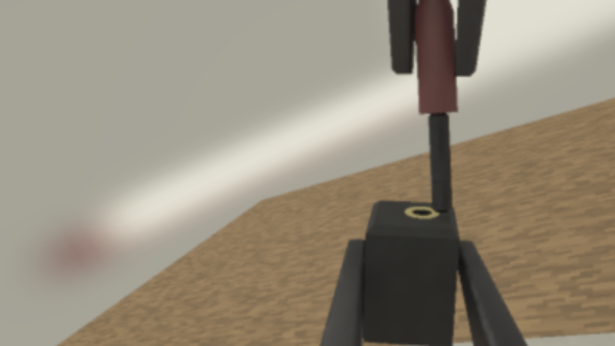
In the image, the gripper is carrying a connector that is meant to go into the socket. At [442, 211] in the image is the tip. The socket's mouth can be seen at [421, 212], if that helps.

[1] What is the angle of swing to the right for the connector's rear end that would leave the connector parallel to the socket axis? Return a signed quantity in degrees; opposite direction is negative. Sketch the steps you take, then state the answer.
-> Tip at [442, 211]
50 mm back along its center line: [435, 45]
If it were straight, that would be at [451, 43]
The difference has a component of 15.9 px to the left
At about 3.5 px/mm, that's 15.9 / 3.5 = 4.5 mm
Its rear end leans asin(4.5 / 50) = 5° that way, so its tip points to the right
So: 5
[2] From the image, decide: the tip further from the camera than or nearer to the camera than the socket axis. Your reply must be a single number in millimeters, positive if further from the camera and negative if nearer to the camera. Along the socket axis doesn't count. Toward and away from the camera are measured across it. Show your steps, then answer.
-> Tip at [442, 211], socket at [421, 212]
Gap along the axis ≈ 2.2 mm
Pushed straight in, it lands at [442, 218]
Its miss has a component of 4.9 px nearer to the camera
Scale that way ≈ 1.06 px/mm
Offset = 4.9 / 1.06 = 4.6 mm
So: -4.6
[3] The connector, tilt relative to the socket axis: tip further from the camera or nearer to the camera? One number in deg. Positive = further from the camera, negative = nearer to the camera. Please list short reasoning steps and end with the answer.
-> If it were straight, the connector would be seen about 71° from end-on
It's seen about 81° from end-on
Its rear end leans 81 - 71 = 10° further from the camera, so its tip points nearer to the camera
So: -10
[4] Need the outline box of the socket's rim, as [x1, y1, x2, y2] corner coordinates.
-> [411, 209, 432, 215]
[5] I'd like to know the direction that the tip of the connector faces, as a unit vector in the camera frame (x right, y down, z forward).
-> [0.05, 0.99, 0.09]
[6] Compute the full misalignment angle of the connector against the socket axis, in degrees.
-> 11°
